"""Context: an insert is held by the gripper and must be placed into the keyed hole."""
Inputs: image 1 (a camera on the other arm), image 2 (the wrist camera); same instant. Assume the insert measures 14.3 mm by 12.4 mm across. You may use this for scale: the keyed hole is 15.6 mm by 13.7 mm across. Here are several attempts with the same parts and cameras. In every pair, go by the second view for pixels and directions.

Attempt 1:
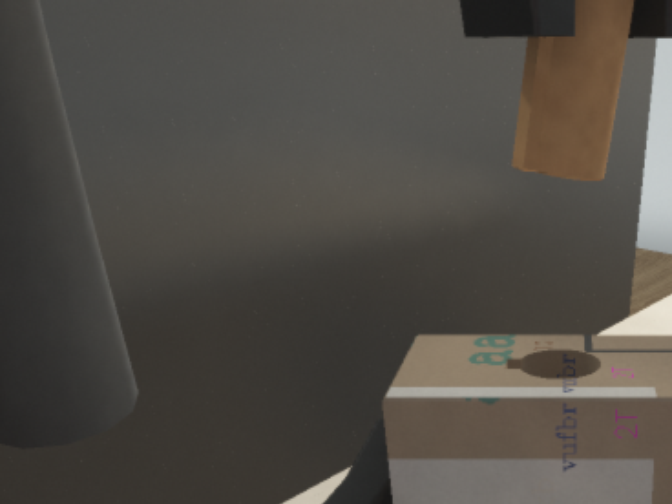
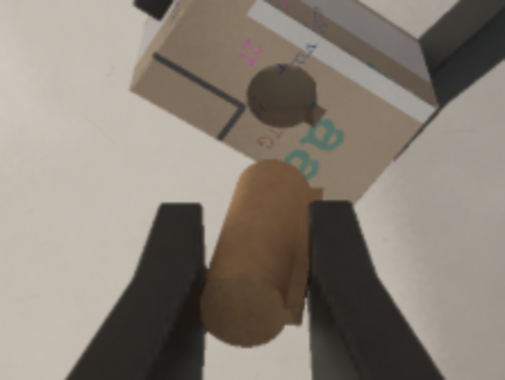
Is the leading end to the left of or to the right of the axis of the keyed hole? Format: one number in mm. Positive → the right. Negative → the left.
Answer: -2.0

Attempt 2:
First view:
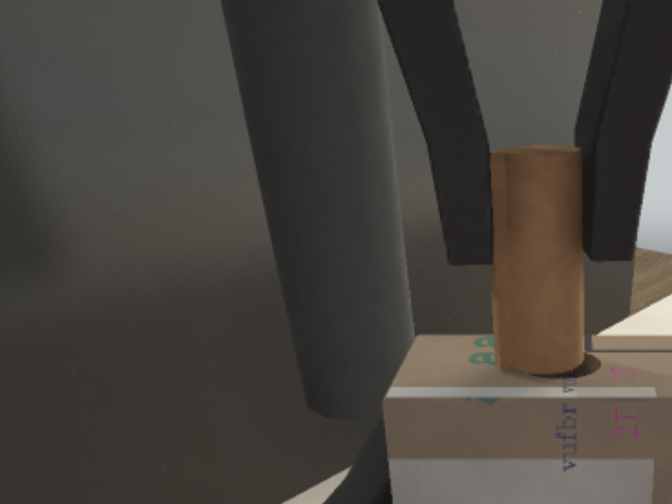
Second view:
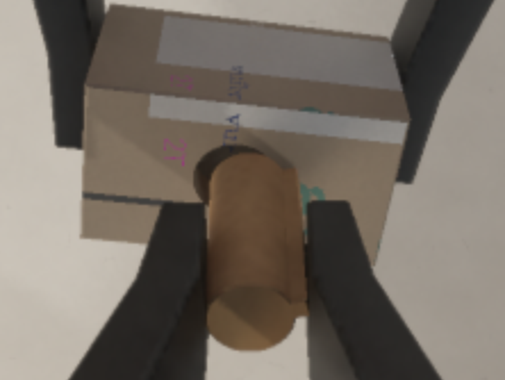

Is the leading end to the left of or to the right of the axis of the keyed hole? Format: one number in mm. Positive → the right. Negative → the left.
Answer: 2.2

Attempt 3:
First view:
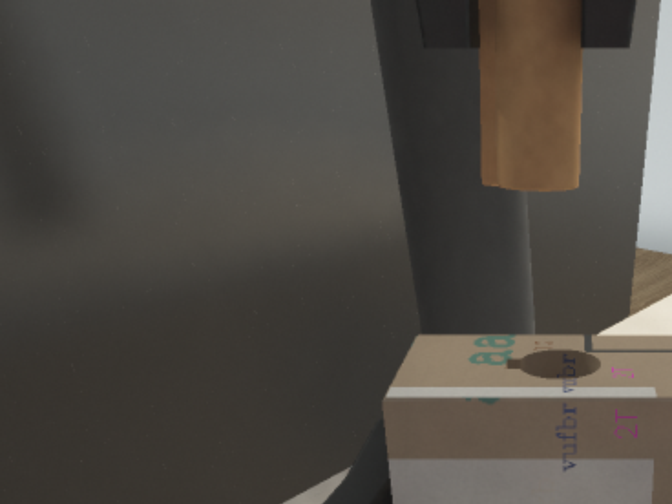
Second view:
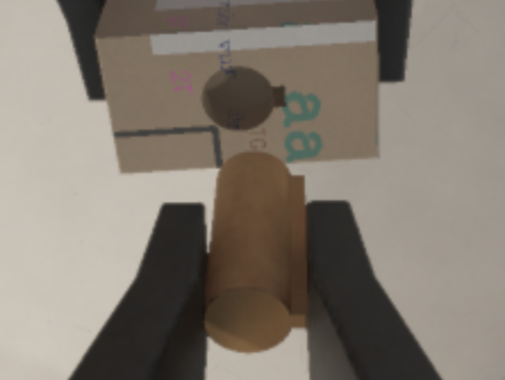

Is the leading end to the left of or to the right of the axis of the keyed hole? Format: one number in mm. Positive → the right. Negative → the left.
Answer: 3.2

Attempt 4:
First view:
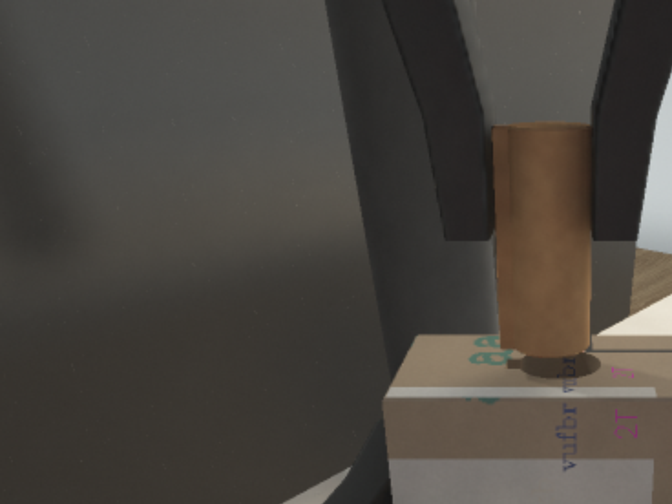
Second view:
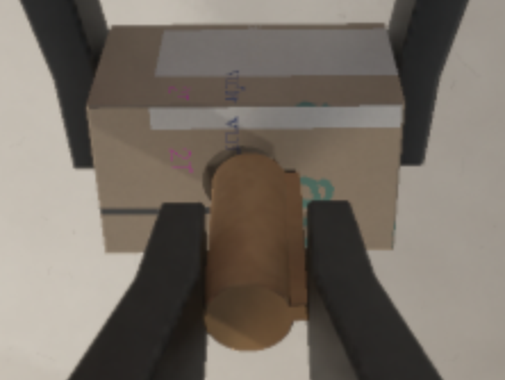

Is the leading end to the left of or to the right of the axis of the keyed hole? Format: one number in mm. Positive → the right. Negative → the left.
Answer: 1.3

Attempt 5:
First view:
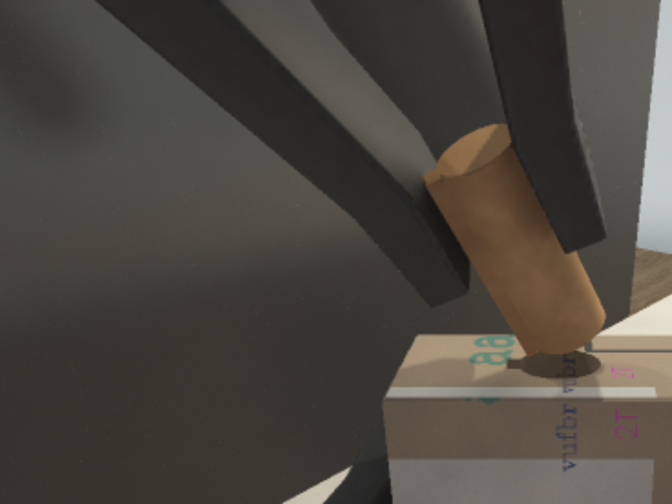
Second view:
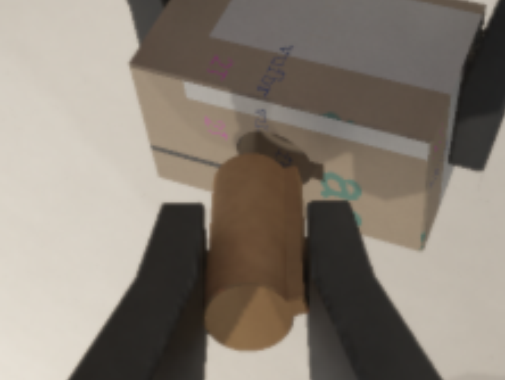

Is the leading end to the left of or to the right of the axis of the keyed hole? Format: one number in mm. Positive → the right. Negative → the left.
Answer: -1.6
